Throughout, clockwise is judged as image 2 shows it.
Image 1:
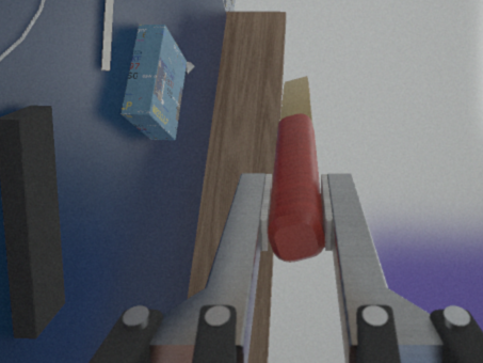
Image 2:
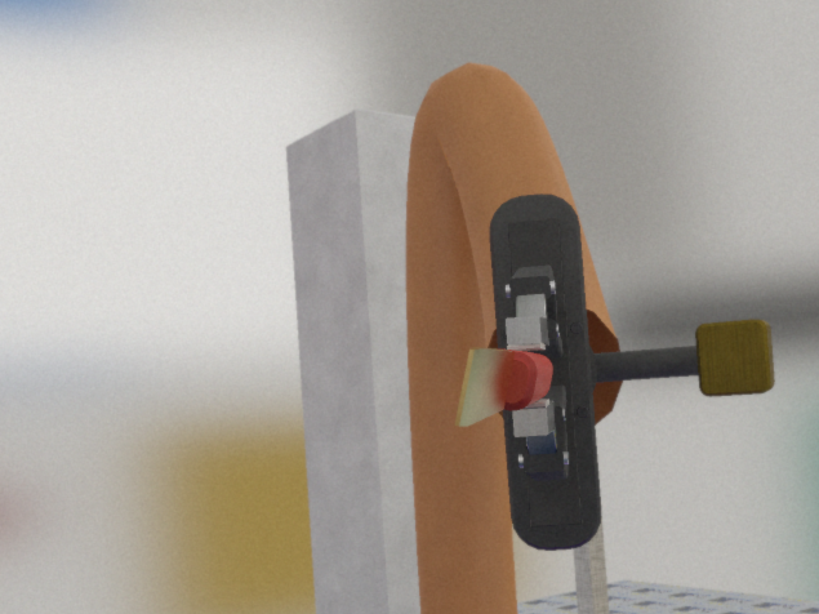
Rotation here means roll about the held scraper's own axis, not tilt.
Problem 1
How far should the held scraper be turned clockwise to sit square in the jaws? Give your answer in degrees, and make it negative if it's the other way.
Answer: -16

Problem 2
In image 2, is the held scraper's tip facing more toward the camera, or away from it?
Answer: toward
